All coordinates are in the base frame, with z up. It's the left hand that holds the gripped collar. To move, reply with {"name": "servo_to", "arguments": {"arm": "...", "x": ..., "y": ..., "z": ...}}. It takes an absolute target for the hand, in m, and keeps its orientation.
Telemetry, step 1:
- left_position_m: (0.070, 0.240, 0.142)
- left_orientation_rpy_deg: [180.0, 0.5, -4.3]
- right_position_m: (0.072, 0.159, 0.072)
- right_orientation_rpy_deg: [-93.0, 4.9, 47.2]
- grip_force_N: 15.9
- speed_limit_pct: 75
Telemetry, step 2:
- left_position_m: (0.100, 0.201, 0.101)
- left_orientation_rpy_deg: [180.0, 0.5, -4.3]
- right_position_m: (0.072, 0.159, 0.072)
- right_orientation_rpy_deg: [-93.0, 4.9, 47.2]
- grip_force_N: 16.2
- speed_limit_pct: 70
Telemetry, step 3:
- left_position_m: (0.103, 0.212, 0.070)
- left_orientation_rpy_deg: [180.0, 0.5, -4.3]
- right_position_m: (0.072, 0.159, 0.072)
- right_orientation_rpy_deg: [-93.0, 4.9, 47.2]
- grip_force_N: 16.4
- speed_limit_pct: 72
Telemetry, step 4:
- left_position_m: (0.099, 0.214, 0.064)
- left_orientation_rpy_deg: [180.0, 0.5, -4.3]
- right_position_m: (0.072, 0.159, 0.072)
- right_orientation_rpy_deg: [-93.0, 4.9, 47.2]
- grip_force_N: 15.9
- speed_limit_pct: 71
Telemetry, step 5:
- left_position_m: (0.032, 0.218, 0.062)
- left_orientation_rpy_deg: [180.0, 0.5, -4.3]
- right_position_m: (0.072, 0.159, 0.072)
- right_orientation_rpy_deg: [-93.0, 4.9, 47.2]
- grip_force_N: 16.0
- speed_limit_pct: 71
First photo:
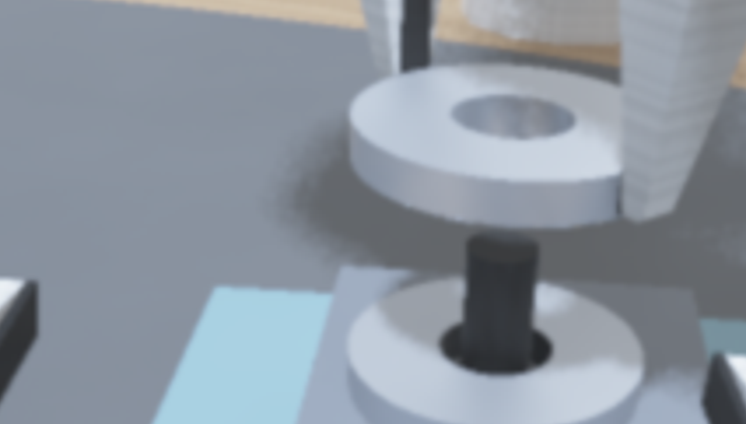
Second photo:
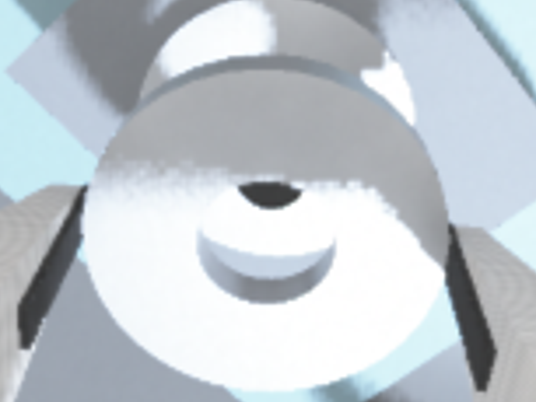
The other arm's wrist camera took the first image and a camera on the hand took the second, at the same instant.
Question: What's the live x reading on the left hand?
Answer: 0.032 m
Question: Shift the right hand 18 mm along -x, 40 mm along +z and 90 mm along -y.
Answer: {"name": "servo_to", "arguments": {"arm": "right", "x": 0.054, "y": 0.069, "z": 0.112}}
